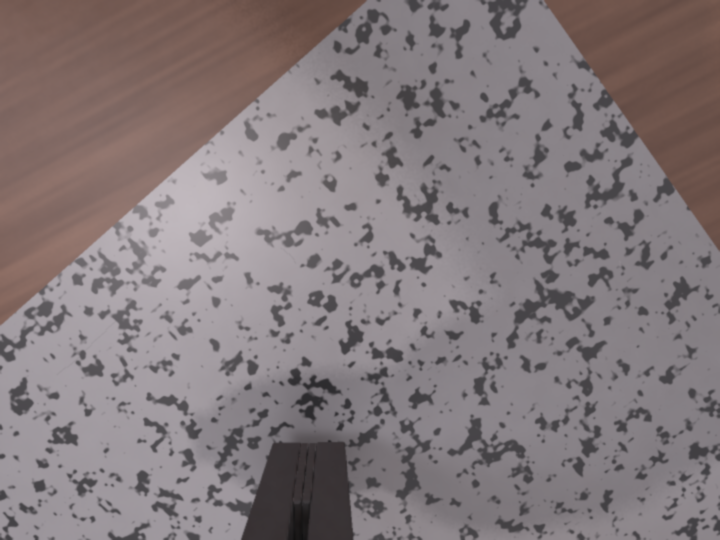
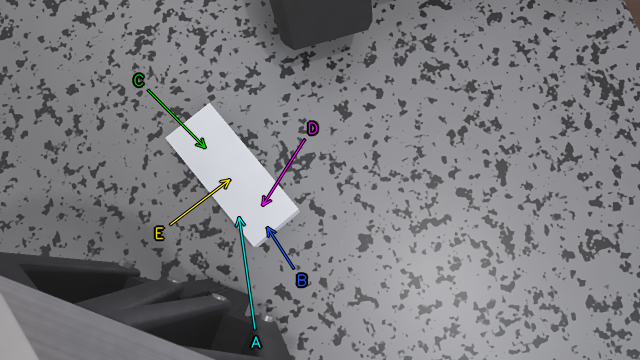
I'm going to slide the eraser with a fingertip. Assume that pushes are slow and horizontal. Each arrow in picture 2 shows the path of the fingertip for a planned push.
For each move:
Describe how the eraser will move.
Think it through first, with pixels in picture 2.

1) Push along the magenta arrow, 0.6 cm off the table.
Center of mass: (233, 175)
Path: (304, 139) to (262, 205)
Looking along the push, its line passes 1.7 cm left of the center of mass.
Pushing on the left turns it clockwise.
Answer: It slides, and turns clockwise by about 40° (seen from above).
